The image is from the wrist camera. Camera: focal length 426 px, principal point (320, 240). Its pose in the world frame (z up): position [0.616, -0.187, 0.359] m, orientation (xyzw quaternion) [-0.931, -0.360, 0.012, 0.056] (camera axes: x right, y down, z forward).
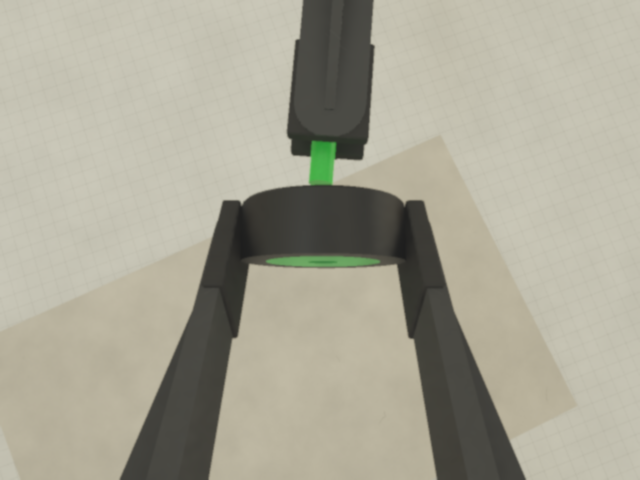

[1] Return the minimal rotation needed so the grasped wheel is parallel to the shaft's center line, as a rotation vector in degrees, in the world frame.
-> [0, 0, -4]

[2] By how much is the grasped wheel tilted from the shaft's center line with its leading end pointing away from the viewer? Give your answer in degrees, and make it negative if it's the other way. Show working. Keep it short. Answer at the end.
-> If it were straight, the grasped wheel would be seen about 77° from end-on
It's seen about 77° from end-on
Its back end leans 77 - 77 = 0°
Final answer: 0

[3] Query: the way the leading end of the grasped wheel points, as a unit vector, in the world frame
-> [-0.67, 0.74, -0.03]

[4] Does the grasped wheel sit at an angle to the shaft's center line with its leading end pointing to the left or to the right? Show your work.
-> Leading end at (323, 205)
10 mm back along its center line: (323, 238)
If it were straight, that would be at (320, 238)
The difference has a component of 2.6 px to the right
At about 3.42 px/mm, that's 2.6 / 3.42 = 0.8 mm
Its back end leans asin(0.8 / 10) = 5° that way, so its leading end points to the left
Final answer: left

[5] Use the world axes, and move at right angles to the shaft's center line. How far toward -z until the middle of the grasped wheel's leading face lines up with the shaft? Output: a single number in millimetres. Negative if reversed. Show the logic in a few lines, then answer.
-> Move to the right ≈ -1.3 mm, along [0.79, 0.61, 0.00]
Move away from the viewer ≈ 7.9 mm, along [0.02, -0.02, -1.00]
z: -1.3 × 0.0 + 7.9 × -1.0 = -7.9 mm
Final answer: 7.9

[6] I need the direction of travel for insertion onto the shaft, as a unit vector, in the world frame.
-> [-0.61, 0.79, -0.03]

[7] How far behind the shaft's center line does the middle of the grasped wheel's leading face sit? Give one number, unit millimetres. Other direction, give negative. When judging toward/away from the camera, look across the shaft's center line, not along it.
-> -7.9

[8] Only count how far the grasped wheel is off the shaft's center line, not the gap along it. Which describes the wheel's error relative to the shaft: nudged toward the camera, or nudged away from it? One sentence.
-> It's nudged toward the camera.

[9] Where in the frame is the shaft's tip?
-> (320, 183)

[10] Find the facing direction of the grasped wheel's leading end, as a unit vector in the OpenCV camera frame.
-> [0.00, -0.99, 0.14]

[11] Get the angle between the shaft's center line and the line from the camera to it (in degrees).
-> 74

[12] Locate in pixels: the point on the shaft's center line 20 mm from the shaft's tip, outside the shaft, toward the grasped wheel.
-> (315, 246)

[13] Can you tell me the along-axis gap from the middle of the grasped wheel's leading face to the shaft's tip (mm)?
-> 8.7

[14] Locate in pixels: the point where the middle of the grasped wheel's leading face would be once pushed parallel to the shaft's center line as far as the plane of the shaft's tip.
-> (325, 176)

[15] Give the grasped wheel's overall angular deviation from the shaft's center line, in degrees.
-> 4
